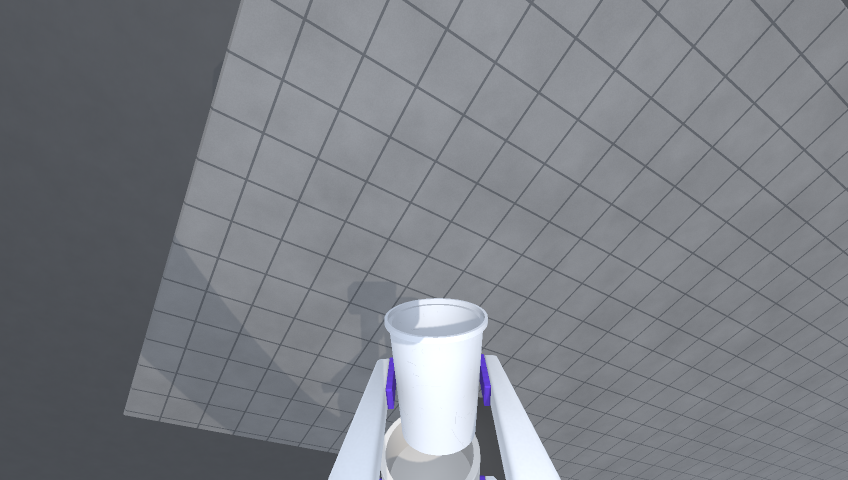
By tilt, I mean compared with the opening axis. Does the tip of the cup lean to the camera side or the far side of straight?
It leans to the camera side, by 17°.
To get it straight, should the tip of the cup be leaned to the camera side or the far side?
Lean it 17° to the far side.
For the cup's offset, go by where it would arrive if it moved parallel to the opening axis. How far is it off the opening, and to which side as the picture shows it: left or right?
4.0 mm to the right
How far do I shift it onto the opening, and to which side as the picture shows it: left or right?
4.0 mm to the left
